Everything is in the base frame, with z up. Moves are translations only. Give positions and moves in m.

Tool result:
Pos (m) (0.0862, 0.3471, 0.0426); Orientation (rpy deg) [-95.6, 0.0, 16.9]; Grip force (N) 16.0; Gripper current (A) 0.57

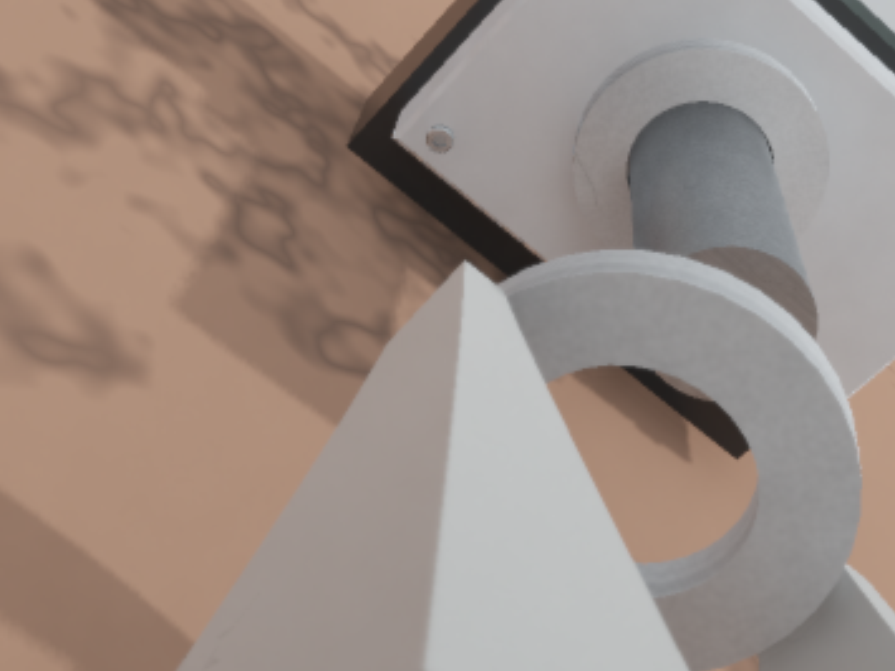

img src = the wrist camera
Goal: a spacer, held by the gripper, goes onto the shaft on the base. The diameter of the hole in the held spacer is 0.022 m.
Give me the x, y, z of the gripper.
(0.0862, 0.3471, 0.0426)
